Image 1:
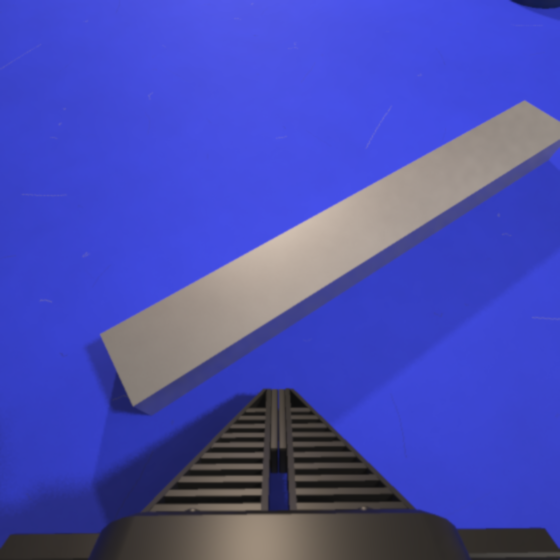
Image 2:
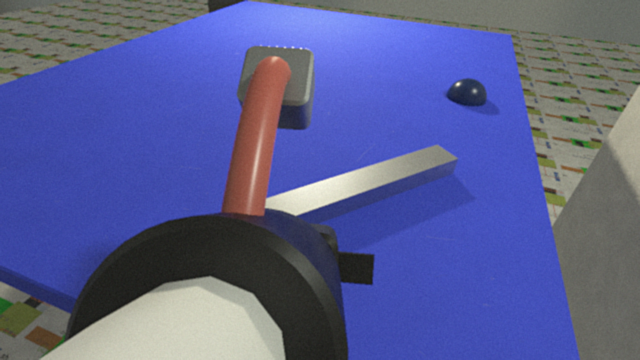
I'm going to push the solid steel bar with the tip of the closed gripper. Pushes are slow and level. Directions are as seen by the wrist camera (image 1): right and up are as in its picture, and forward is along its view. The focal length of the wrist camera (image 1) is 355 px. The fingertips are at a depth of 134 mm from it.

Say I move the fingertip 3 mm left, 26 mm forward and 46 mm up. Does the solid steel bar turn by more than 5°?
Yes

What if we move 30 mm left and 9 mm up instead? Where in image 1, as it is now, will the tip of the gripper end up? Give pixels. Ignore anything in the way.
(198, 374)

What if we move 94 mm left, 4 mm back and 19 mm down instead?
(20, 455)

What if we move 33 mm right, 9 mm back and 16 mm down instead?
(372, 452)

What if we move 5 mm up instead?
(276, 387)

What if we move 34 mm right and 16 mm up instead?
(367, 357)

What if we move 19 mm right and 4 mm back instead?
(328, 403)
